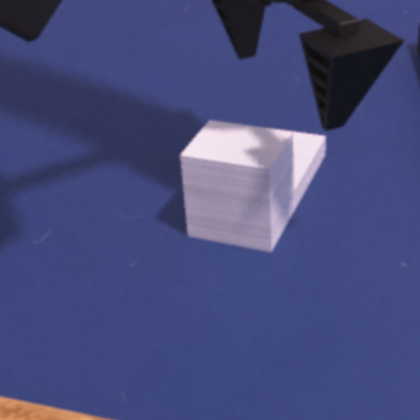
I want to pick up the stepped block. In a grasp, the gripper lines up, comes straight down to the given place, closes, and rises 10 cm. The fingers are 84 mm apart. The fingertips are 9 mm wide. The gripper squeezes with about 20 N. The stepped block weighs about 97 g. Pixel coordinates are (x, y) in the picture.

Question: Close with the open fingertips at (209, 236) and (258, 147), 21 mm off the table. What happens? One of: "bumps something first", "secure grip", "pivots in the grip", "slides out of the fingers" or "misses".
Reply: secure grip
